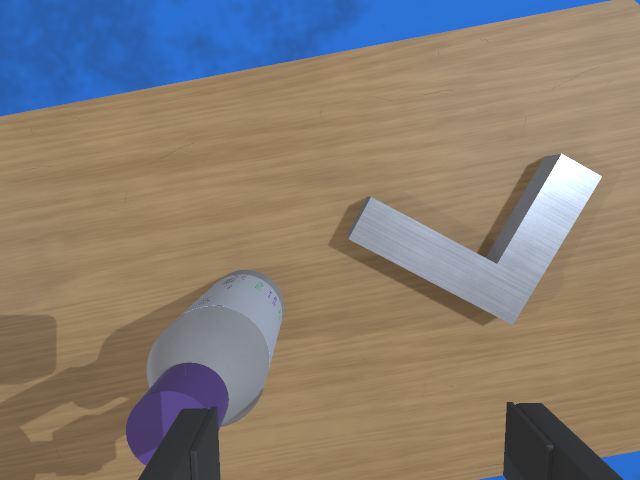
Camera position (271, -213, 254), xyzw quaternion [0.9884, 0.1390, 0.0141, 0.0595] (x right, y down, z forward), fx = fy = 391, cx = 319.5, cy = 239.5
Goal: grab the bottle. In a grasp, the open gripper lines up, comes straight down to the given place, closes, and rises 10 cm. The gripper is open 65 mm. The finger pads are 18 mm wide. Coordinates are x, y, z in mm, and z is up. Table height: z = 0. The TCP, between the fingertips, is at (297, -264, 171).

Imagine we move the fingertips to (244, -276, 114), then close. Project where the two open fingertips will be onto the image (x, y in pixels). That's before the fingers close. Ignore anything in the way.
(111, 338) and (287, 336)

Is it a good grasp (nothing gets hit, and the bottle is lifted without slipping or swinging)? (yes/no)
no
